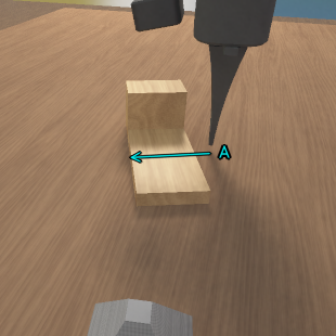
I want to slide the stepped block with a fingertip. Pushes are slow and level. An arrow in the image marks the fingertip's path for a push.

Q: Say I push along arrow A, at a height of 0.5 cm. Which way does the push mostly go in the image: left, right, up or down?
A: left

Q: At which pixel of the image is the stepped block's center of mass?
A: (157, 130)

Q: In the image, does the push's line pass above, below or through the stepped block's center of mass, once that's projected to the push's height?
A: Below it

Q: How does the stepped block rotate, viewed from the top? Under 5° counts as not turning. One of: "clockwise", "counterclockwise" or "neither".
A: clockwise
